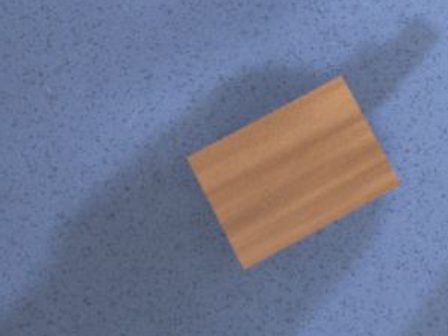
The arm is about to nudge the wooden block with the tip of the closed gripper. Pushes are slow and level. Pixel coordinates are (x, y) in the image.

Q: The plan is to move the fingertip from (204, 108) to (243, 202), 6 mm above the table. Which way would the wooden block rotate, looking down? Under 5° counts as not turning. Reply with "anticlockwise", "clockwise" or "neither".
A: anticlockwise
